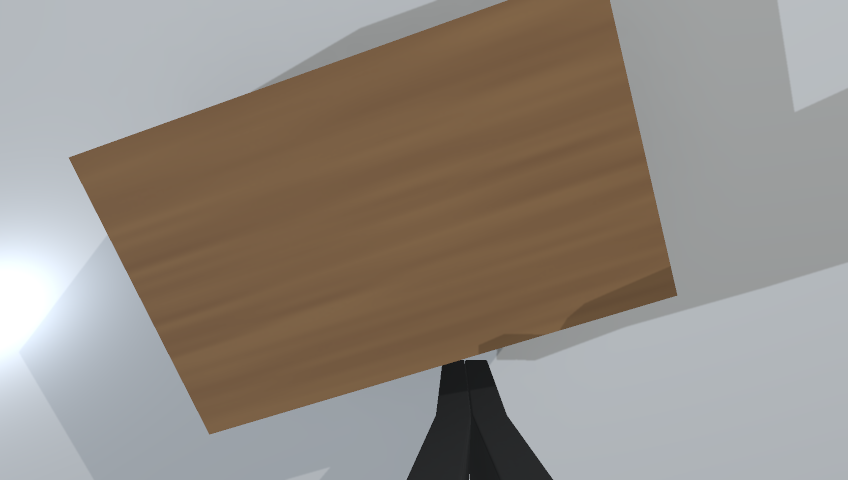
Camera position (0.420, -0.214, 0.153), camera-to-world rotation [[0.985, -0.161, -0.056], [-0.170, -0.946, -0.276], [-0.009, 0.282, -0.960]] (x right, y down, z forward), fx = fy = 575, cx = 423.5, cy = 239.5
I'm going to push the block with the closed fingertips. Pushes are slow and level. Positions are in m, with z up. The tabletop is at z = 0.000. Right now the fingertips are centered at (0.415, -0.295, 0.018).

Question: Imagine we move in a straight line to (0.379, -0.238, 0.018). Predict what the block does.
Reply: It slides, and turns clockwise by about 40° (seen from above).

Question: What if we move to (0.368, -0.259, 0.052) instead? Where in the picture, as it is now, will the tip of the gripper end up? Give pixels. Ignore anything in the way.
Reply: (208, 357)

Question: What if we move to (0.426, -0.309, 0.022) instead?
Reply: (514, 439)

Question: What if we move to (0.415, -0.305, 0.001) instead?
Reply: (465, 387)
